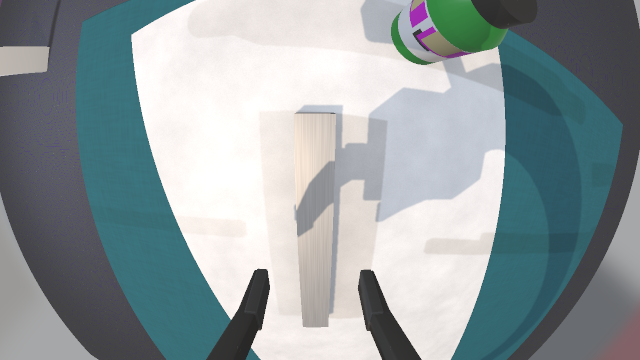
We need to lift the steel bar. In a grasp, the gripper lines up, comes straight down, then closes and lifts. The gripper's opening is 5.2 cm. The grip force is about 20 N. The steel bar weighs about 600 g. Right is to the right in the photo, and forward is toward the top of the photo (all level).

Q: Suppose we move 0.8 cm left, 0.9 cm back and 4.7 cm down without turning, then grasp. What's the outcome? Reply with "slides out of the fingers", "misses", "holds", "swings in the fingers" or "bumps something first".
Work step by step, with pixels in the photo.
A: Open fingertips: (270, 245) and (338, 246)
Their height above the table: 0.9 cm
Way in: clear.
The fingers overlap it by 0.7 cm from their tips.
Width at the pads: 2.4 cm
Once gripped, the pads press on it head-on.
Weight: about 600 g
Center of mass: (314, 245), 0.0 cm horizontally from the middle of where it's gripped
The pads can hold that.
Answer: holds
